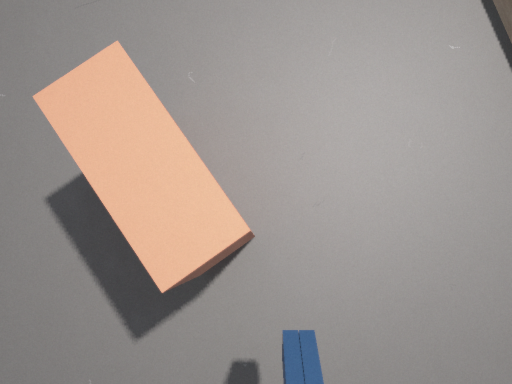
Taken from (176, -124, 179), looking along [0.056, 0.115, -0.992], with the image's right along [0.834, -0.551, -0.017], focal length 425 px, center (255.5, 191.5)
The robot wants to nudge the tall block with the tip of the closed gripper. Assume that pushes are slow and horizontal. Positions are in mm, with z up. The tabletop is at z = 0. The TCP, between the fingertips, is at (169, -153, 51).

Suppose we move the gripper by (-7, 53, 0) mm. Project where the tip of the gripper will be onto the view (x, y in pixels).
(181, 203)

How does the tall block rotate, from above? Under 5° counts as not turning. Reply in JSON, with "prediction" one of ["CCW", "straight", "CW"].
{"prediction": "straight"}
